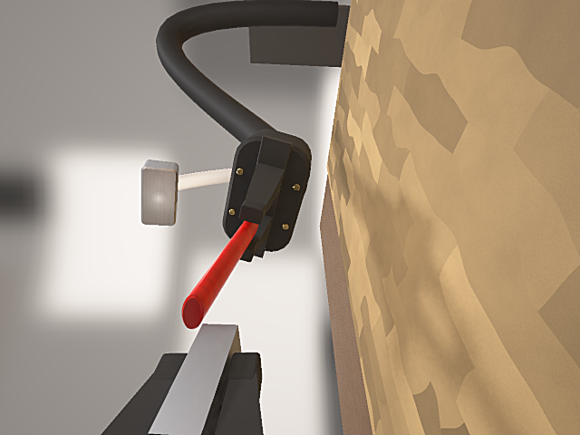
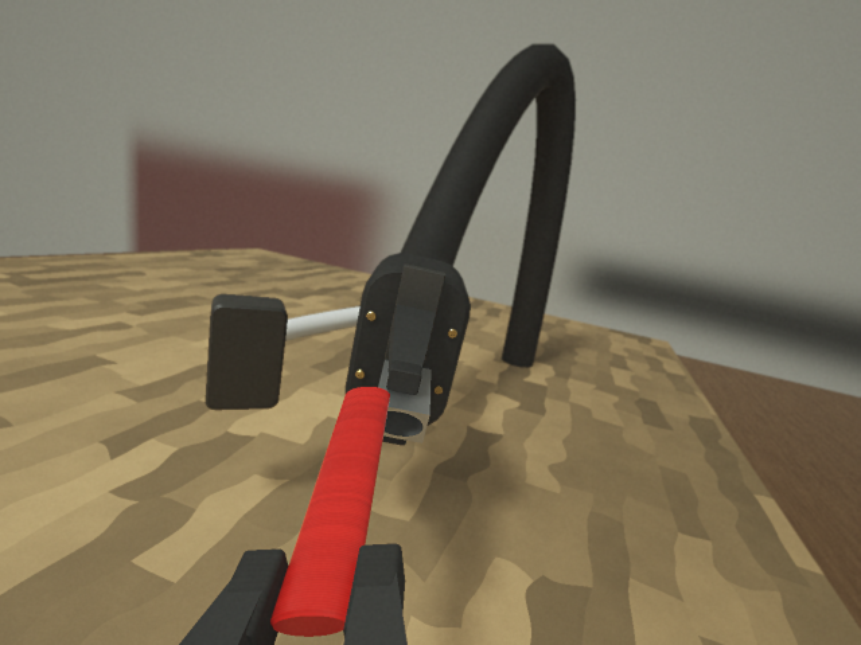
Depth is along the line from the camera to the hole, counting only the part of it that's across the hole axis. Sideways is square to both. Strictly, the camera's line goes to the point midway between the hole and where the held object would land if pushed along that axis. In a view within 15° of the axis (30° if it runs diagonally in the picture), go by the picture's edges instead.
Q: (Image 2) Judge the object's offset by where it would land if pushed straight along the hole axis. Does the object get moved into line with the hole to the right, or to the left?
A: right

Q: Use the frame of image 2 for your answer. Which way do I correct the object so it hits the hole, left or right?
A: right

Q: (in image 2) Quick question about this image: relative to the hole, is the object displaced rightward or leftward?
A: It's displaced leftward.

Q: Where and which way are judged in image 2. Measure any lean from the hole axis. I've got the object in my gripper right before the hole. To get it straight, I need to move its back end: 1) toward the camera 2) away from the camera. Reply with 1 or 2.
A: 1

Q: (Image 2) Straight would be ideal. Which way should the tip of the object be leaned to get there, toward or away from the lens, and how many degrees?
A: Away from the lens, 4°

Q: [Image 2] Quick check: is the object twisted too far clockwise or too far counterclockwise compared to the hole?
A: counterclockwise

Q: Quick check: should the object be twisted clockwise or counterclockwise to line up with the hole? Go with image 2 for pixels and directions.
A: clockwise

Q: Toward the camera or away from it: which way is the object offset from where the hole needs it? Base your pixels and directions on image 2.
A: Toward

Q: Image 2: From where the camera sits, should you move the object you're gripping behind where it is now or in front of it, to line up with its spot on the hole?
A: Behind

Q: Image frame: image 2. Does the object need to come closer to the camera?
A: No.
